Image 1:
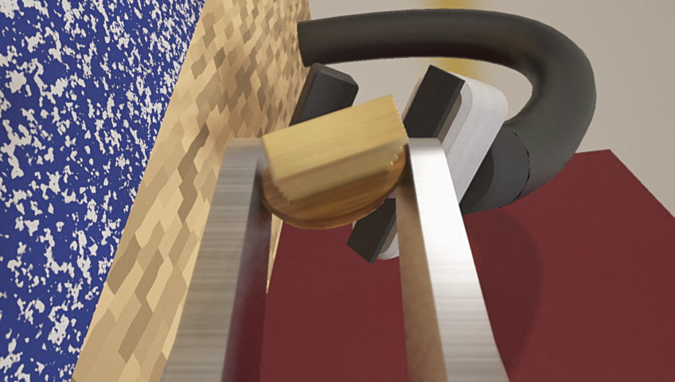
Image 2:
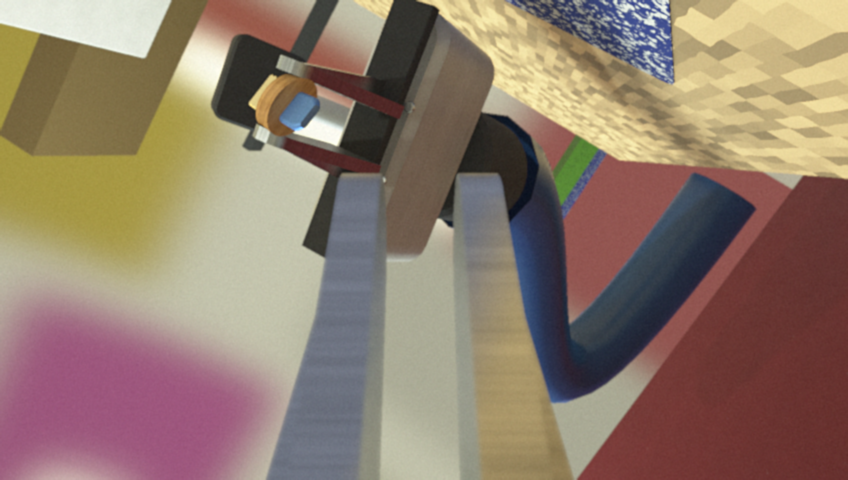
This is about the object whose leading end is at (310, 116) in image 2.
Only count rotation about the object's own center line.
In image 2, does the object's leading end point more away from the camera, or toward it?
toward
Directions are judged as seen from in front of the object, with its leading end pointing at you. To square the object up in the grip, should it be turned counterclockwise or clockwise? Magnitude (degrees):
counterclockwise, 19°
